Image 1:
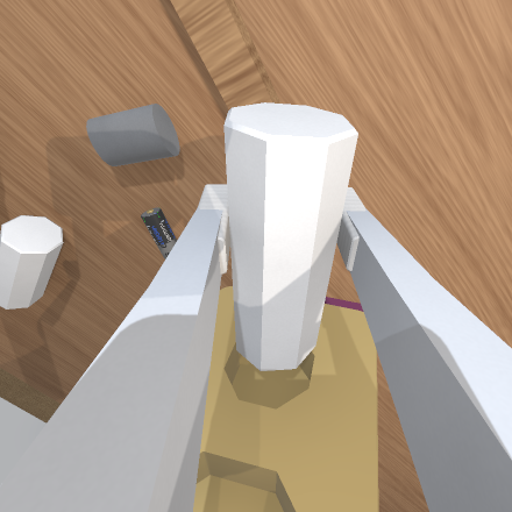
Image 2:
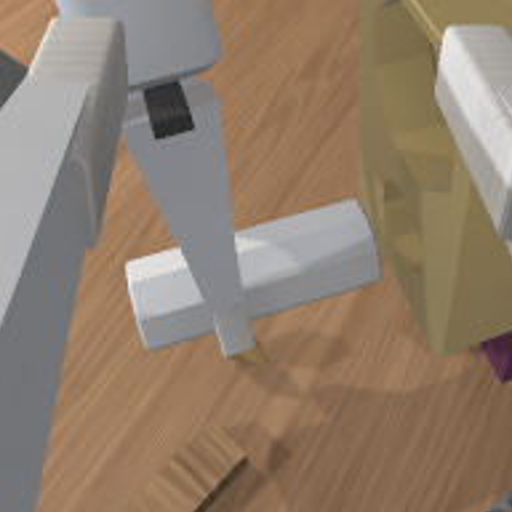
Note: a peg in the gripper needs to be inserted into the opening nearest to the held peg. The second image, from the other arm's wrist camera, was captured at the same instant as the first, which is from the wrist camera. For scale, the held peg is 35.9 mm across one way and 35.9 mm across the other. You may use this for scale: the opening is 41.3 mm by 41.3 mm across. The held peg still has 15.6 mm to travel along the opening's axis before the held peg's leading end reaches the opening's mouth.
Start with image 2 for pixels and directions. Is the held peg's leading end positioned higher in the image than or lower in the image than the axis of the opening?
Lower

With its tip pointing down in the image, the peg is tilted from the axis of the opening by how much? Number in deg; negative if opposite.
1.4

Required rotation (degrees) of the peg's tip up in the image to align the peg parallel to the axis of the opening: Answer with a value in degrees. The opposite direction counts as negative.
1.4

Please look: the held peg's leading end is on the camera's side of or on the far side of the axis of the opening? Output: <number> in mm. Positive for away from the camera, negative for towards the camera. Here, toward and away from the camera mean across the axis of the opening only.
4

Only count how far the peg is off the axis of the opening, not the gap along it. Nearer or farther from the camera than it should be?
farther
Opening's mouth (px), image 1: (270, 361)
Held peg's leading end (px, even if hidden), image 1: (276, 335)
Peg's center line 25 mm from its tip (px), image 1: (278, 299)
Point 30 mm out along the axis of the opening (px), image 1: (271, 321)
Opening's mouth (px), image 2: (401, 226)
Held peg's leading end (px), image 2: (367, 240)
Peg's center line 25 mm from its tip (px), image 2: (312, 256)
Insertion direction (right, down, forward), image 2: [0.94, -0.27, 0.23]
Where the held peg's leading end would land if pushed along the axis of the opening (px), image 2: (400, 229)
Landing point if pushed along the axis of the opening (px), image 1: (275, 355)

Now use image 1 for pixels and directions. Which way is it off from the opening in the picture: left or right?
Right
